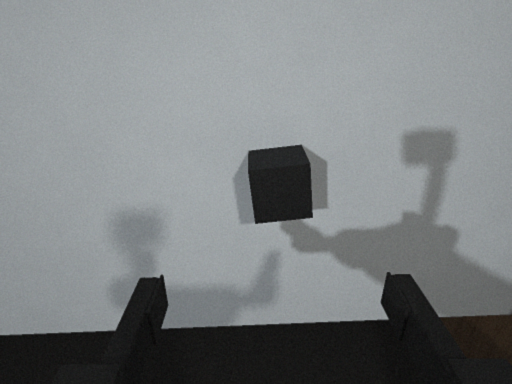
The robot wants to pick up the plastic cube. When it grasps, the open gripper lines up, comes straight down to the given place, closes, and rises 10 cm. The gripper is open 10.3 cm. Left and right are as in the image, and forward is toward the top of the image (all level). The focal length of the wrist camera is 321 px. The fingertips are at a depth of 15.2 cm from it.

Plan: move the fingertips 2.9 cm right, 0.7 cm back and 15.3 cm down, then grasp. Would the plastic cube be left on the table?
No
